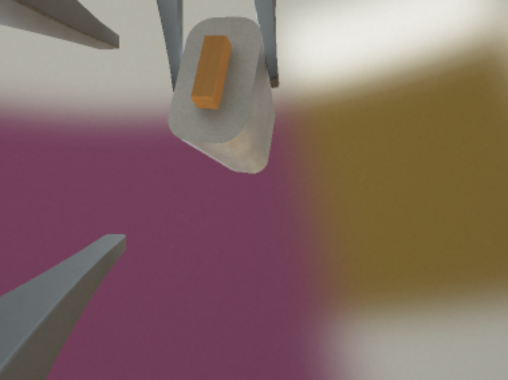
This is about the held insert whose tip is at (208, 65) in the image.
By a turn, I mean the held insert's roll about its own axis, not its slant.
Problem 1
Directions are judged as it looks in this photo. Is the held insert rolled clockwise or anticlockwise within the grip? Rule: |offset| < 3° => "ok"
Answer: Clockwise
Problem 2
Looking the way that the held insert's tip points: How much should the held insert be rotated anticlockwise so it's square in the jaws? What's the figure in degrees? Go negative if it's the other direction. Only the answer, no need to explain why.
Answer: -18
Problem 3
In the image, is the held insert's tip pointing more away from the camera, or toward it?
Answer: Toward
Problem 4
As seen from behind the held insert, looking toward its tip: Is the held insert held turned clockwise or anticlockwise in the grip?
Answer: Anticlockwise
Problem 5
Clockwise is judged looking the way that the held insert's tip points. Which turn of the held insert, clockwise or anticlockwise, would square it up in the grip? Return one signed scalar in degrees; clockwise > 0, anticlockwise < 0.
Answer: 18
